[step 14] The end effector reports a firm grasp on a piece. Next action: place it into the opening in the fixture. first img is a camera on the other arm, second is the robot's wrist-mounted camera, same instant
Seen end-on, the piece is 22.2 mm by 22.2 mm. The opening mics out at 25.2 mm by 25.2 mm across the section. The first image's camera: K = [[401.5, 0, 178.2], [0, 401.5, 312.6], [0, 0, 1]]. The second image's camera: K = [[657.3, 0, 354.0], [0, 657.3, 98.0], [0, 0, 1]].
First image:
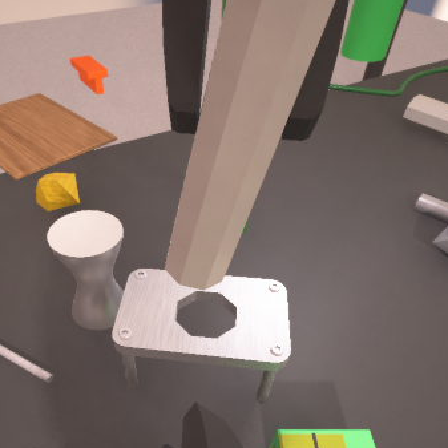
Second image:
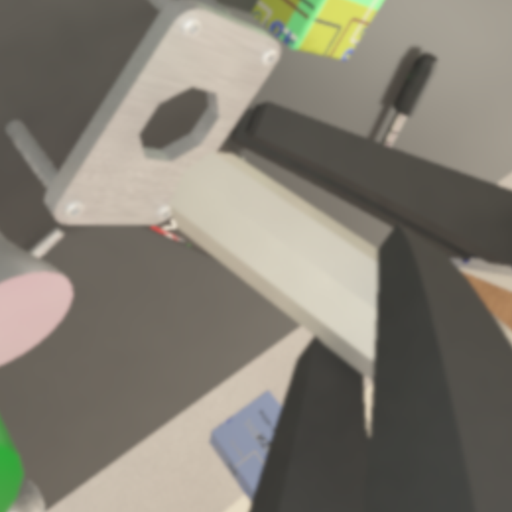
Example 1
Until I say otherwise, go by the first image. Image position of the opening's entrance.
(206, 313)
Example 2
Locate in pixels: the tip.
(194, 266)
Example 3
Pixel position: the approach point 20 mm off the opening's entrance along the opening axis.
(209, 278)
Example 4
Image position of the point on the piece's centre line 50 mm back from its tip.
(233, 143)
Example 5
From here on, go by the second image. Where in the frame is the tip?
(205, 190)
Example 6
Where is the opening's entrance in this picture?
(181, 125)
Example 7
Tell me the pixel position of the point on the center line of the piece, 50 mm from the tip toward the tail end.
(348, 292)
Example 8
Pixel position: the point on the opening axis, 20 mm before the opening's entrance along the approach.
(221, 168)
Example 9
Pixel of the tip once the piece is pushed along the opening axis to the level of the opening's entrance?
(161, 140)
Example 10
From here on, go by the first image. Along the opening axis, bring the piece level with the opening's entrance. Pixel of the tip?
(192, 305)
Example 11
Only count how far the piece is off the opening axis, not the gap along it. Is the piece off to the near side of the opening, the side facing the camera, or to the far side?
far
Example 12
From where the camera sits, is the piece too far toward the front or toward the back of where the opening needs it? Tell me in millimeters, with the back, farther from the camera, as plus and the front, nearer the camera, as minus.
+3.7 mm
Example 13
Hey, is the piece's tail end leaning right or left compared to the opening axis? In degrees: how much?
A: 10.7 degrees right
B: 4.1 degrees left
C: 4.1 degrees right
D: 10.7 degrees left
A
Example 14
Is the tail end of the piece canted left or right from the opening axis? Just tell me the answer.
Right
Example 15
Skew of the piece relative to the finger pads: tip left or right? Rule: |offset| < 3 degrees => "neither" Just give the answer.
Left
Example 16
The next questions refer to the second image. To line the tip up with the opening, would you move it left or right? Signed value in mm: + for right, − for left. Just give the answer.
6.9
